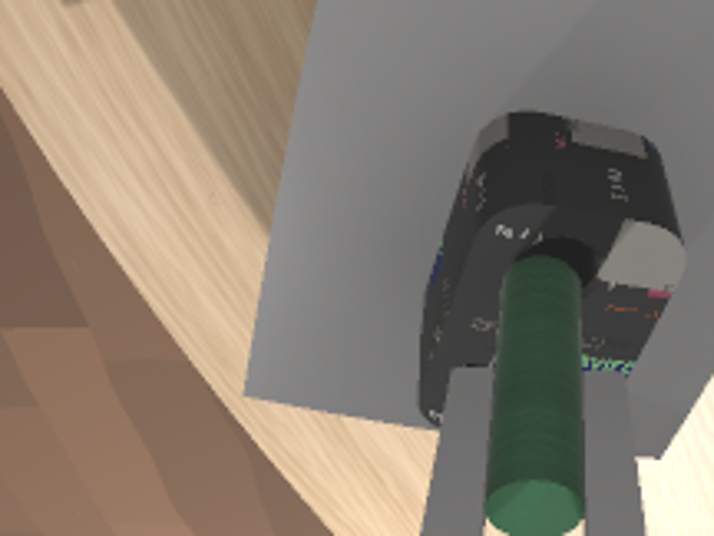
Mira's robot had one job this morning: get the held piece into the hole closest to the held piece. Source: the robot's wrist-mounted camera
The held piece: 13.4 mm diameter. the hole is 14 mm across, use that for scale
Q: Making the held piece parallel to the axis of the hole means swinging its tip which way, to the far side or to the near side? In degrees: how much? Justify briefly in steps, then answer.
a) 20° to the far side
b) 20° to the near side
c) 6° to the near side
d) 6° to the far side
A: Tip at (541, 286)
30 mm back along its center line: (537, 412)
If it were straight, that would be at (553, 424)
The difference has a component of 12.1 px to the near side
At about 4.03 px/mm, that's 12.1 / 4.03 = 3.0 mm
Its back end leans asin(3.0 / 30) = 6° that way, so its tip points to the far side
So: c

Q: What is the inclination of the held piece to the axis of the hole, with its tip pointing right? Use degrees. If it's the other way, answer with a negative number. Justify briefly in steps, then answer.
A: Tip at (541, 286)
30 mm back along its center line: (537, 412)
If it were straight, that would be at (553, 424)
The difference has a component of 14.5 px left
At about 6.69 px/mm, that's 14.5 / 6.69 = 2.2 mm
Its back end leans asin(2.2 / 30) = 4° that way, so its tip points right
So: 4

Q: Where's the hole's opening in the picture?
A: (559, 271)

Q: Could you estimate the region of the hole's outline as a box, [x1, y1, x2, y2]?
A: [519, 242, 599, 299]

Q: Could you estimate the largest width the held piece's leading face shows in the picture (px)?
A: 78

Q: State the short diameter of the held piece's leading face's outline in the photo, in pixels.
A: 60

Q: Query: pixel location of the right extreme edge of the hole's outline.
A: (599, 267)

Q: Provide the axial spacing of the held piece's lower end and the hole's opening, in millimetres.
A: 2.7

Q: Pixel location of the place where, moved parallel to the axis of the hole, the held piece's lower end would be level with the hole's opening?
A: (540, 276)
